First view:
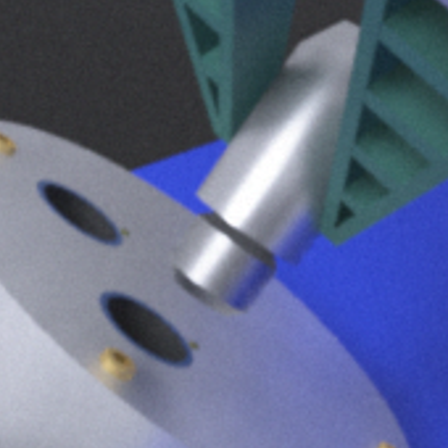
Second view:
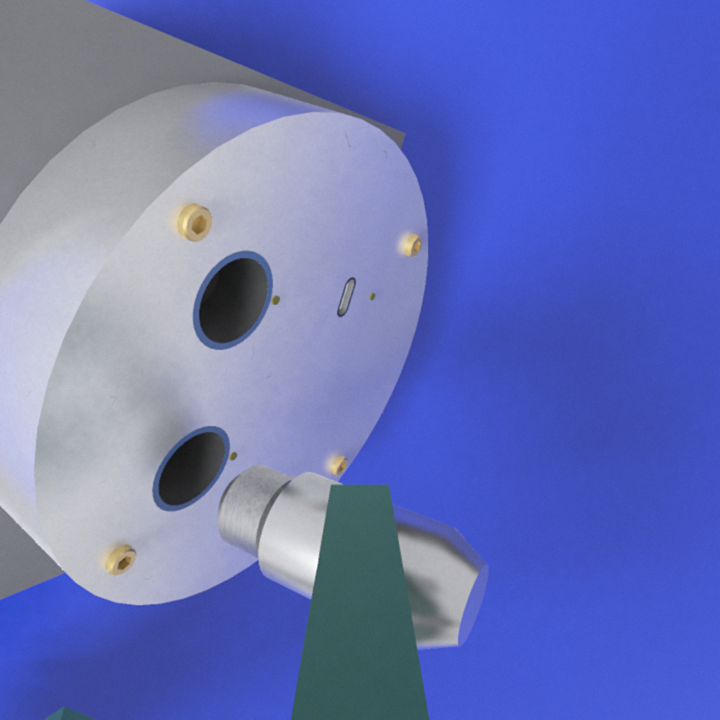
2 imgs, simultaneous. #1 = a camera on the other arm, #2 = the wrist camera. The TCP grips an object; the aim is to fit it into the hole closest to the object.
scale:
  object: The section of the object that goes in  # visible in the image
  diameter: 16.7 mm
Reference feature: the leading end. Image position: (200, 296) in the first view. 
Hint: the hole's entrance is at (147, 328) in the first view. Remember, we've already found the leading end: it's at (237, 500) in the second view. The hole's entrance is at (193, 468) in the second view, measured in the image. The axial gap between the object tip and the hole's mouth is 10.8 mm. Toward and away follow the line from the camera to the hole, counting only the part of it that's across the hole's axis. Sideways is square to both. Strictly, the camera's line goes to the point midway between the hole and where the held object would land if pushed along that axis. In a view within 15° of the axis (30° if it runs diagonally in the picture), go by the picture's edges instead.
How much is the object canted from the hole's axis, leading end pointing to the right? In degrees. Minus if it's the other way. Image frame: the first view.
3
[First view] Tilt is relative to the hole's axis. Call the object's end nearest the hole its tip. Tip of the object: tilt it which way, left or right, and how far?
3° to the left
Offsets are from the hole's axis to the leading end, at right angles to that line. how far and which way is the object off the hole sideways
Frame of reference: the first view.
3.7 mm right
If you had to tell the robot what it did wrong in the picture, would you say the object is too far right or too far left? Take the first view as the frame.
I'd say it's too far right.
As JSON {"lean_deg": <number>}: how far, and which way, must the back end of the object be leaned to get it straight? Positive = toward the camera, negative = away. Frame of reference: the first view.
{"lean_deg": 11}
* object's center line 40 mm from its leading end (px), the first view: (336, 104)
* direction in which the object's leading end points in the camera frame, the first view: [-0.59, 0.80, 0.15]
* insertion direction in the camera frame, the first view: [-0.62, 0.71, 0.32]
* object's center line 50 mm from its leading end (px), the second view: (467, 601)
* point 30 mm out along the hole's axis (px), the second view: (299, 549)
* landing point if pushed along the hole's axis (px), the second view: (202, 473)
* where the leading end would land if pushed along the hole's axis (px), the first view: (164, 341)
